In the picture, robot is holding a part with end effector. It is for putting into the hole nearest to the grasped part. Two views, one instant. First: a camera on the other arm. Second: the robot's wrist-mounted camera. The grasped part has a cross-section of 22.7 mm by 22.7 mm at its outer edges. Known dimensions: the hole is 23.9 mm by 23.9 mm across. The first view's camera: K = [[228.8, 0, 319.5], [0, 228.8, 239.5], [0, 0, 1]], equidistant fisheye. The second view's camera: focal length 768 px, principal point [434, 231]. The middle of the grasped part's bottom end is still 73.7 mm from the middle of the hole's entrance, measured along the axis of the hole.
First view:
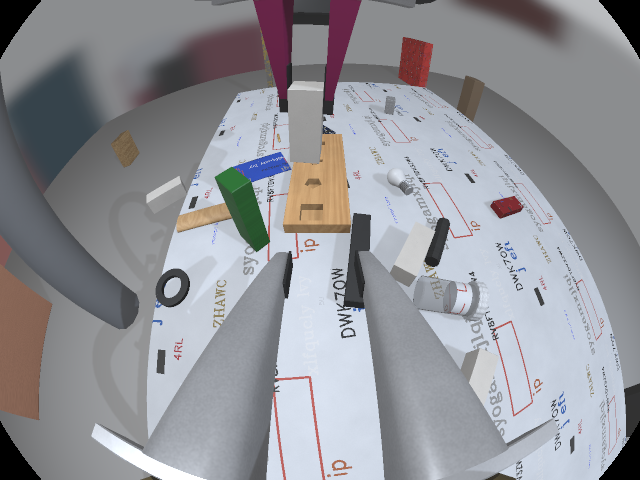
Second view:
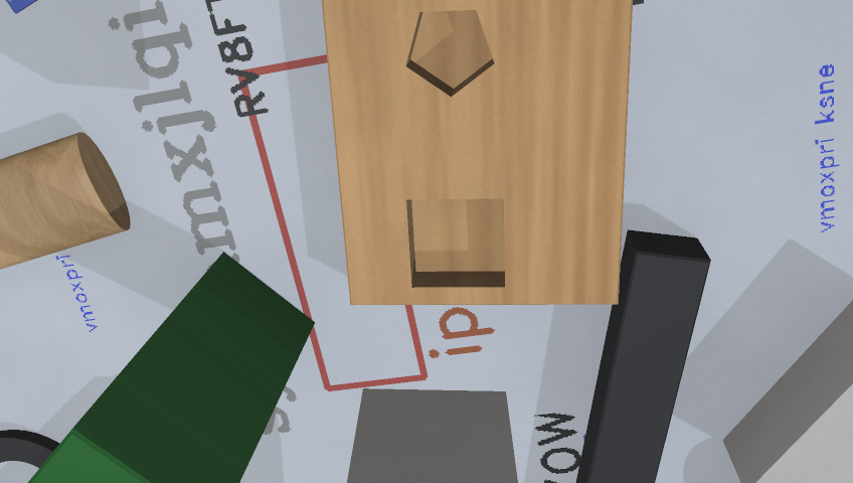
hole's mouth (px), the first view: [311, 211]
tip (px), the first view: [306, 155]
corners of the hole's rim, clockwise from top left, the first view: [301, 203], [322, 203], [322, 220], [299, 220]
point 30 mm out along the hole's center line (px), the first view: [309, 190]
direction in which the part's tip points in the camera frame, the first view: [-0.04, 0.58, 0.81]
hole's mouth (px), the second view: [456, 244]
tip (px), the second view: [433, 447]
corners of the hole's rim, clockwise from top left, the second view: [406, 199], [503, 198], [504, 287], [411, 287]
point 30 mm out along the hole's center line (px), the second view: [448, 297]
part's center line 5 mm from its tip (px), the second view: [432, 467]
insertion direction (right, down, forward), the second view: [0.08, -0.37, 0.93]
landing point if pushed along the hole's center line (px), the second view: [457, 264]
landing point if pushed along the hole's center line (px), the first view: [311, 215]
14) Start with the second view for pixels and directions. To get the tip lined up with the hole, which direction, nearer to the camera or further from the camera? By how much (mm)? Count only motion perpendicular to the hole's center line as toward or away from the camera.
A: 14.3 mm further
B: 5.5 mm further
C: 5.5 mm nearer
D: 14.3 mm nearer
C
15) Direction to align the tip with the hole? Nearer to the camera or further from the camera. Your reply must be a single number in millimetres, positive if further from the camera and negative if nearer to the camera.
-5.5
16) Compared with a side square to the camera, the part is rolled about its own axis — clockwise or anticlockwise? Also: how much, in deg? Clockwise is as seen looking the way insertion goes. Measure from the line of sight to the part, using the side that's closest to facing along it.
0 deg
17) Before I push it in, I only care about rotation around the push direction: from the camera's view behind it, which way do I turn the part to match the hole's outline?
Counterclockwise
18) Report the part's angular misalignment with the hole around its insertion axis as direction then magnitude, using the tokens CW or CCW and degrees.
CW 4
